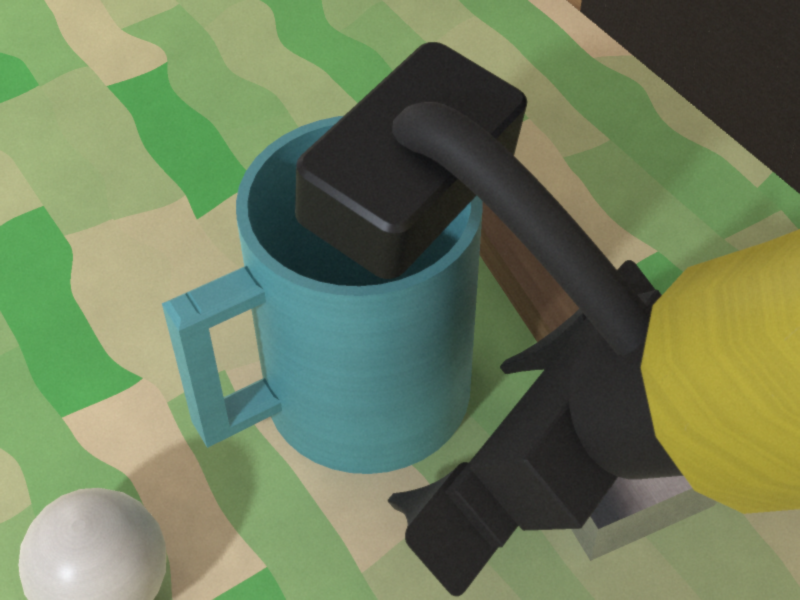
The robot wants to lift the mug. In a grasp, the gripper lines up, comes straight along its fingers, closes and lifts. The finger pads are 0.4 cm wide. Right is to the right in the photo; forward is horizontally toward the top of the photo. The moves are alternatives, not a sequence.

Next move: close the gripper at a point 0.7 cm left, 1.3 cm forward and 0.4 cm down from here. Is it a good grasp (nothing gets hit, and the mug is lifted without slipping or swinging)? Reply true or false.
false

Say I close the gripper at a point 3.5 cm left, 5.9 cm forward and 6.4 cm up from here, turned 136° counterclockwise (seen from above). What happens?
A finger catches its edge, and pushes it aside.
